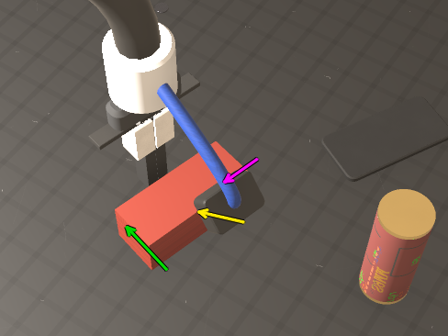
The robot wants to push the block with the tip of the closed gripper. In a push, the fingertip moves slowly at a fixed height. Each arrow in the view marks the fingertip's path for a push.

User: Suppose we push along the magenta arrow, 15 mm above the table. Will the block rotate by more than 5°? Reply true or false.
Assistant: false
